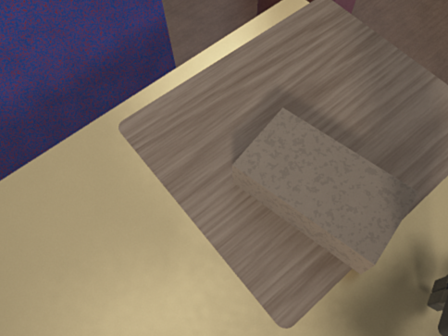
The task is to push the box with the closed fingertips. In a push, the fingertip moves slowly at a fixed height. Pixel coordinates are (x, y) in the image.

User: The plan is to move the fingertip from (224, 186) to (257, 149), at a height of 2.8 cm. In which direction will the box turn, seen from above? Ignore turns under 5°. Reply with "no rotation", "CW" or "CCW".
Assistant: CW
